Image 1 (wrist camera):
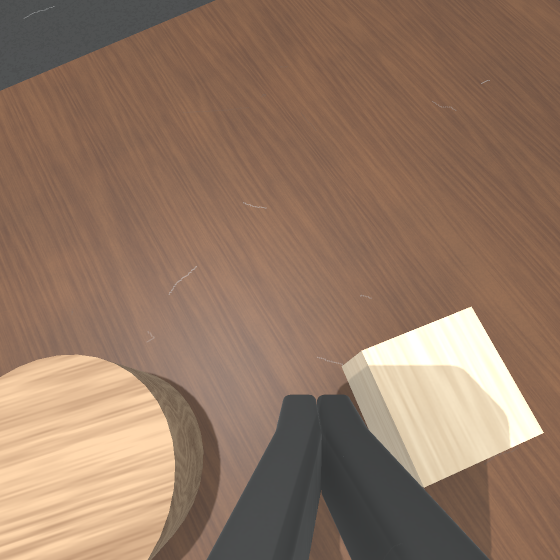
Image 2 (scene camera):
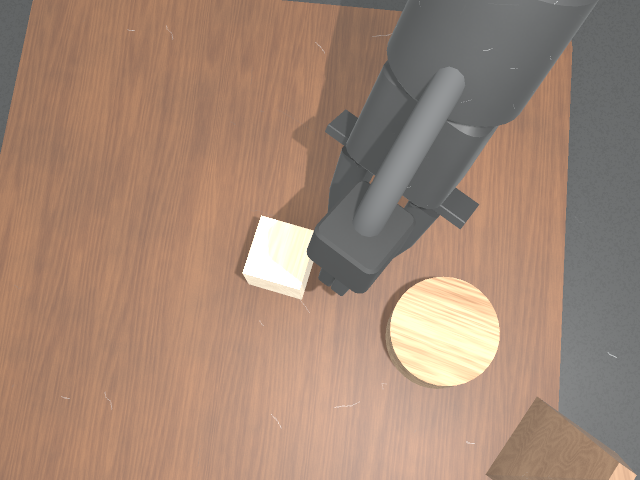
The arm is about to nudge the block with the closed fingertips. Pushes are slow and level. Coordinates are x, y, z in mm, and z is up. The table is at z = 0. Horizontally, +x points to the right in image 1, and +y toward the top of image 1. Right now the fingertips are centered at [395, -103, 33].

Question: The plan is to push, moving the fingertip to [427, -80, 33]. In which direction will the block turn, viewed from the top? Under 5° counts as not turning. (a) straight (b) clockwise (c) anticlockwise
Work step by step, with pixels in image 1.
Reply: The push goes from [316, 428] to [419, 347].
In image 1, it goes mostly right.
The center of mass is at [424, 393]. Projected to the push's height, it's at [440, 391].
The push's line passes above the center of mass.
Pushing right, above the center of mass, turns it clockwise.
Answer: b

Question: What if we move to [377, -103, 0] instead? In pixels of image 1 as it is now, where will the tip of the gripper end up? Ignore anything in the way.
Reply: [260, 425]
